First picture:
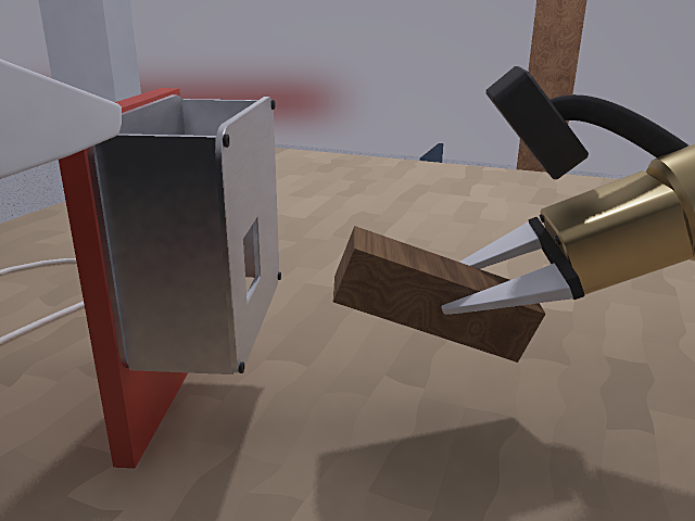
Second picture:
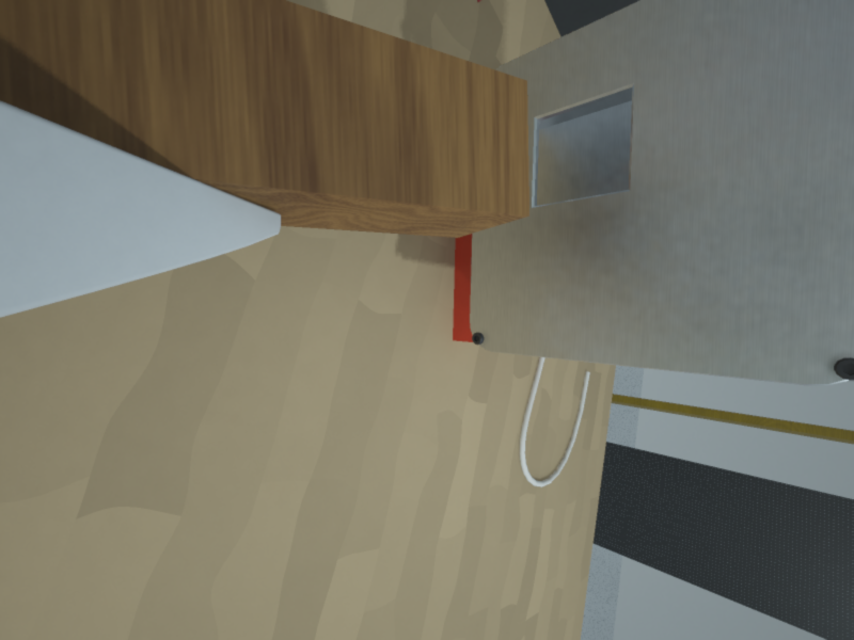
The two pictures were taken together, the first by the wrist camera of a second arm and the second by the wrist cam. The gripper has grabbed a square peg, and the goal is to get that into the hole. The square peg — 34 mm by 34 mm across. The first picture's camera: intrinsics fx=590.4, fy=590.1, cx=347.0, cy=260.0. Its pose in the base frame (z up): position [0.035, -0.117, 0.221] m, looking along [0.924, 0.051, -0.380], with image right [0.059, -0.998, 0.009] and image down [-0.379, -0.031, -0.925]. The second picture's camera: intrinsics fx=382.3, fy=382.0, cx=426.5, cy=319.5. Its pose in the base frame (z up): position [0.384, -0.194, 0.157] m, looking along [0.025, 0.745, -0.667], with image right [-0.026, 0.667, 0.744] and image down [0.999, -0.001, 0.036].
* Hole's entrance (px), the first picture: [252, 259]
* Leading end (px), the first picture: [343, 262]
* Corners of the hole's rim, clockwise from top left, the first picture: [257, 217], [260, 275], [247, 303], [243, 239]
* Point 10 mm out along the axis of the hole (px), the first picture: [271, 259]
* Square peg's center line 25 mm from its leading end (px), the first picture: [385, 276]
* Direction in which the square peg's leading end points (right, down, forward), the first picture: [-0.94, -0.32, -0.13]
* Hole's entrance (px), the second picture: [578, 150]
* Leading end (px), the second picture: [487, 170]
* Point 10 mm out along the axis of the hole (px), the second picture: [567, 141]
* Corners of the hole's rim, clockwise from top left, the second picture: [536, 118], [631, 86], [627, 189], [533, 205]
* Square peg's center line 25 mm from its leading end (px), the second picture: [411, 156]
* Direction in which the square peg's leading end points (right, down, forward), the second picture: [0.88, -0.05, 0.48]
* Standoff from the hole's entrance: 47.5 mm
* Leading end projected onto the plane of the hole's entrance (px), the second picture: [554, 205]
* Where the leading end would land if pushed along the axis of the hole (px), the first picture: [260, 260]
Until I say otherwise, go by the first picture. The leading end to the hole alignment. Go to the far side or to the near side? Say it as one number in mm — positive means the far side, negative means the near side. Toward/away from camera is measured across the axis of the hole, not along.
-20.6
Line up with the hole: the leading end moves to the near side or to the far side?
Near side
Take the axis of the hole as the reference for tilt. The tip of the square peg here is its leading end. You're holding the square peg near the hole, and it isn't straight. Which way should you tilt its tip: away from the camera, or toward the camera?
away
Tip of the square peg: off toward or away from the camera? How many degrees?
Toward, 11°
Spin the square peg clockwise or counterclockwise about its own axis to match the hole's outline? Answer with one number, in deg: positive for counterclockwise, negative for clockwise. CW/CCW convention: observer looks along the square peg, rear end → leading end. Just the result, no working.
-1
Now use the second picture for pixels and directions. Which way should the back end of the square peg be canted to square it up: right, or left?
It should be canted right.
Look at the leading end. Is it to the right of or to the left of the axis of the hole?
Left
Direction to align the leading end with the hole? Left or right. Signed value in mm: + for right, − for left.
+9.0
